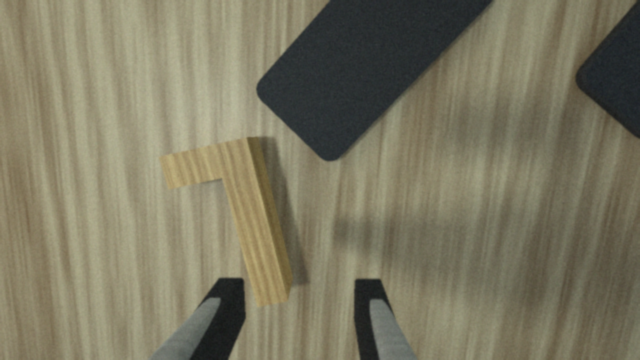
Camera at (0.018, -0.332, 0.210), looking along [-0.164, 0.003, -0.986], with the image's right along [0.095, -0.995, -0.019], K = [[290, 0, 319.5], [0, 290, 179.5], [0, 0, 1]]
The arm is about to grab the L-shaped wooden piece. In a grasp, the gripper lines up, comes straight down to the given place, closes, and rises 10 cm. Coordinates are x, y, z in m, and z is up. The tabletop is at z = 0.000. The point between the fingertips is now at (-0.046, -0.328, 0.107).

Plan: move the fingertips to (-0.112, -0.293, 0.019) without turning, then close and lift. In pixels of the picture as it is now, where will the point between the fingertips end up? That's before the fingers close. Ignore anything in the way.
(254, 308)

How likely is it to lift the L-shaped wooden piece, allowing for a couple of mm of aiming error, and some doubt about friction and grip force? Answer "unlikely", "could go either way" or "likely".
unlikely

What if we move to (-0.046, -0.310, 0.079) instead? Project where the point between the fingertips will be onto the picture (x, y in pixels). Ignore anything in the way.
(267, 262)
